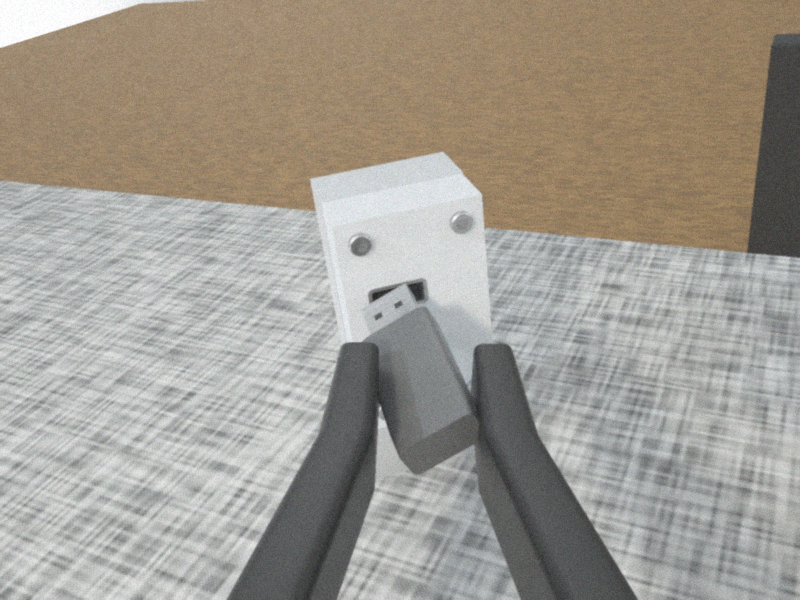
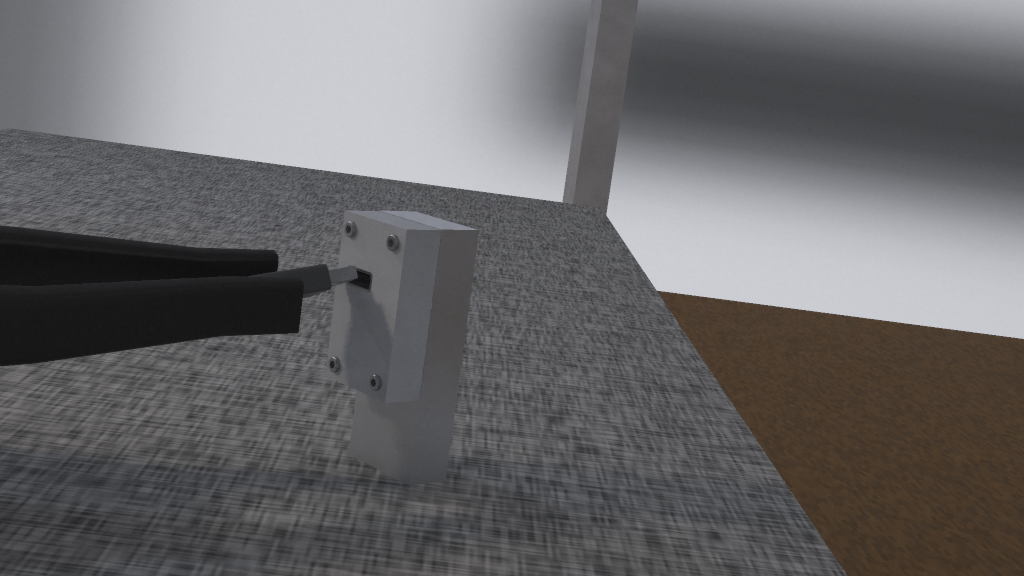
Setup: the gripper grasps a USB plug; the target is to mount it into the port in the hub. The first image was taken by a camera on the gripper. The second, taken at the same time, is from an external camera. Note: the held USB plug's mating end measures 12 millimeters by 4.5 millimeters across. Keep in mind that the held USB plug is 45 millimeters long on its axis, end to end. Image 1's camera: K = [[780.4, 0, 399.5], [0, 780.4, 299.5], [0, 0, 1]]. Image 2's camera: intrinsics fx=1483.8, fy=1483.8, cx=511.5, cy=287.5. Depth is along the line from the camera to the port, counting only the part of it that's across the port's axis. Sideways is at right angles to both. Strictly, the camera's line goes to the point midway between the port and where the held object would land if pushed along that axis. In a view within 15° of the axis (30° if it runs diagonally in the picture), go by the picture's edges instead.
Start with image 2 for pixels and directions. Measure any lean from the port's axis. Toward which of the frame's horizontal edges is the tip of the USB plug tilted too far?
Toward the top edge
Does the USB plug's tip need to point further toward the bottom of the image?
Yes
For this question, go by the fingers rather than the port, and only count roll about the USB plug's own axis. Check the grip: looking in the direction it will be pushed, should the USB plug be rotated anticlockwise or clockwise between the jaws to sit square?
It should be rotated clockwise between the jaws.
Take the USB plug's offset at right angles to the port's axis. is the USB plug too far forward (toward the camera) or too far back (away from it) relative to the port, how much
too far back, 3.1 mm
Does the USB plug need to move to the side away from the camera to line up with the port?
No
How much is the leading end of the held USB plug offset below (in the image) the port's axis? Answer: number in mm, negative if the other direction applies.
-1.3
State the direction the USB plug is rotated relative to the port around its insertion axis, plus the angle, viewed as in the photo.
counterclockwise, 23°
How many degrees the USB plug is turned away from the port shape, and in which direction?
23° counterclockwise
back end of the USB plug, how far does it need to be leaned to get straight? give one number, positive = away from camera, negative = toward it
-3°
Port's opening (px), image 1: [398, 296]
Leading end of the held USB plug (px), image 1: [387, 301]
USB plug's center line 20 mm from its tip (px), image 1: [408, 357]
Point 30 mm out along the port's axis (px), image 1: [434, 364]
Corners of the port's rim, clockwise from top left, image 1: [371, 292], [423, 281], [425, 299], [374, 311]
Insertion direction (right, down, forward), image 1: [-0.24, -0.47, 0.85]
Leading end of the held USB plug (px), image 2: [348, 275]
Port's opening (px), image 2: [359, 278]
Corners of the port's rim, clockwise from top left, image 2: [349, 267], [371, 275], [369, 290], [347, 282]
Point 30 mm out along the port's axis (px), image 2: [283, 279]
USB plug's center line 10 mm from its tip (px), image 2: [322, 279]
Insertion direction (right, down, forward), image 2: [0.74, -0.01, 0.67]
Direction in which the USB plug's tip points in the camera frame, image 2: [0.76, -0.15, 0.63]
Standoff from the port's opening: 2.4 mm
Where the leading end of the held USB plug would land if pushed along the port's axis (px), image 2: [353, 275]
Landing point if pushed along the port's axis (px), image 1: [384, 297]
